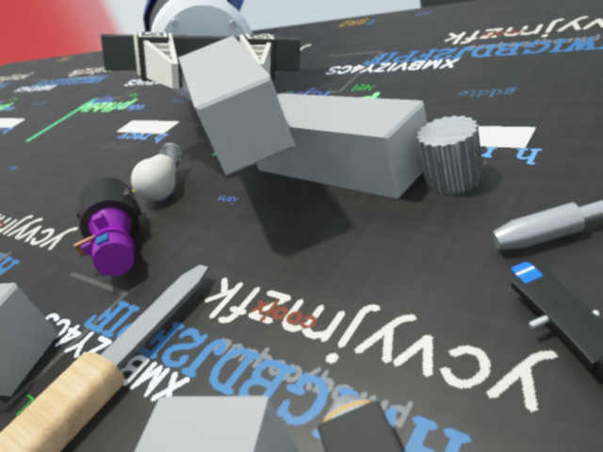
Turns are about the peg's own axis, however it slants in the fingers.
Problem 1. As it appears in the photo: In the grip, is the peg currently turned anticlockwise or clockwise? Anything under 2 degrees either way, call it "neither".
Anticlockwise
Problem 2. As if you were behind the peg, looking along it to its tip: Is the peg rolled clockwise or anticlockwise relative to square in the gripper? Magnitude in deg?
22 degrees clockwise
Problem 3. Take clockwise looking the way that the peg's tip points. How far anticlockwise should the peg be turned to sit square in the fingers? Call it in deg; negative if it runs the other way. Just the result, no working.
22
